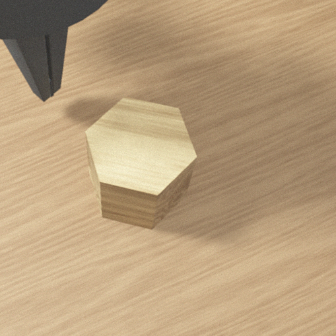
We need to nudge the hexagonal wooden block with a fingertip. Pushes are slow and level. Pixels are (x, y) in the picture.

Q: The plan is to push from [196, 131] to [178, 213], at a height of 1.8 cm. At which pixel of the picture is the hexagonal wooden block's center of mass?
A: [138, 165]

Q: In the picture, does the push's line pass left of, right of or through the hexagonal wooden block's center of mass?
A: Right of it

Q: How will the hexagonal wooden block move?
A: It slides, and turns clockwise by about 25° (seen from above).
